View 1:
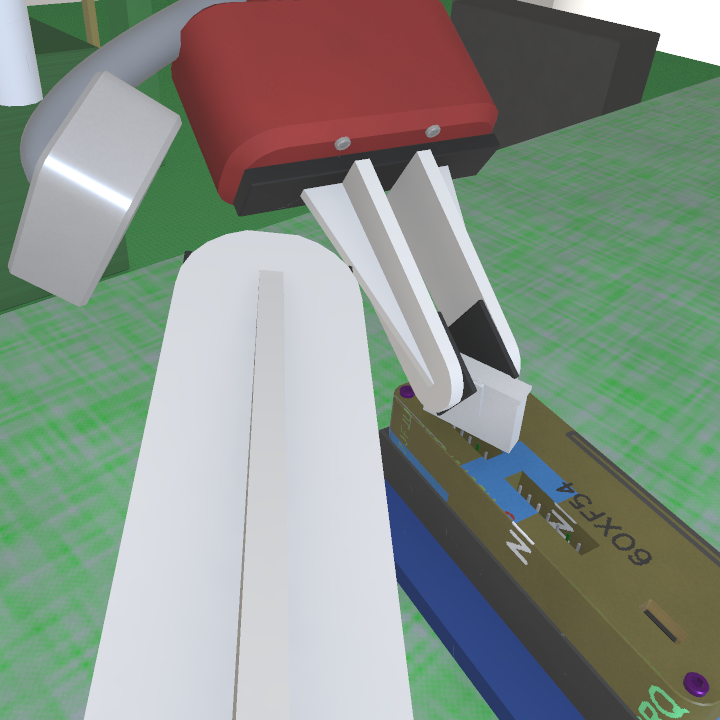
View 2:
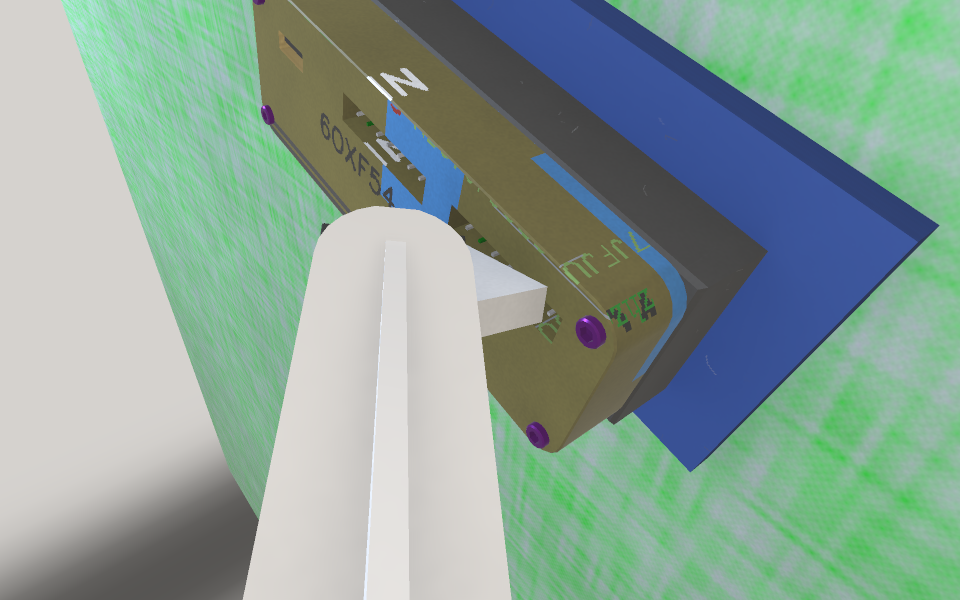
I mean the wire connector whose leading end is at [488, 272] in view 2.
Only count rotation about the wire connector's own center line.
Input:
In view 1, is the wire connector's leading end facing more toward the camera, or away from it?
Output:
away
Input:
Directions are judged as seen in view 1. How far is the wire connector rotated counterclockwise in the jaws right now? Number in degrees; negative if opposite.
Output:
24
